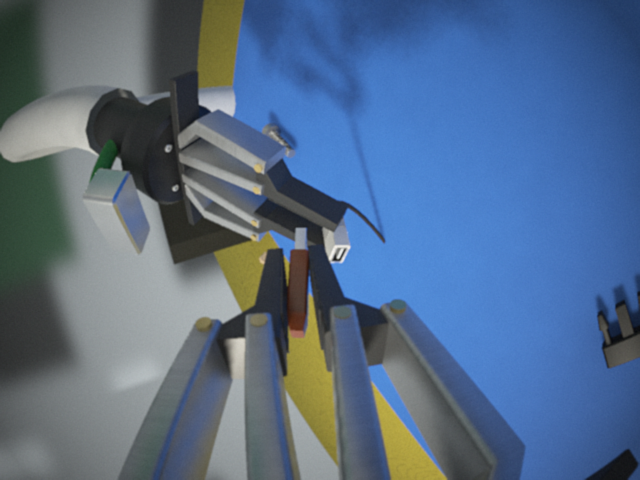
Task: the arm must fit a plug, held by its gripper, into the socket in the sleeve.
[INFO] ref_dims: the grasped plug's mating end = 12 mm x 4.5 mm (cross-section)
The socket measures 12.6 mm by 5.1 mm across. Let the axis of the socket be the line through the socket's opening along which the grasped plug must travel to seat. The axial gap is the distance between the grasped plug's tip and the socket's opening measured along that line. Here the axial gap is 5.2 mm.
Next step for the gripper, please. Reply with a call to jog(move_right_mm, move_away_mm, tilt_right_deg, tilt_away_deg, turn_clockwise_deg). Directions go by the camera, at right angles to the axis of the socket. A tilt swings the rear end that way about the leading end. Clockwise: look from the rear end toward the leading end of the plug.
jog(16.4, 28.5, 8, -3, 12)

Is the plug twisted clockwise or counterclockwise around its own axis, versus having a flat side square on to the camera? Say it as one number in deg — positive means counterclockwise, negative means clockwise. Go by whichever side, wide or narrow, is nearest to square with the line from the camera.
4
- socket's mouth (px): (338, 254)
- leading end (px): (301, 235)
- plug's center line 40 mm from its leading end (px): (297, 324)
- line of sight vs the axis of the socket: 58°
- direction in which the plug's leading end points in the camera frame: [0.00, -0.85, 0.53]
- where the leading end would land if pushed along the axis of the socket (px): (300, 226)
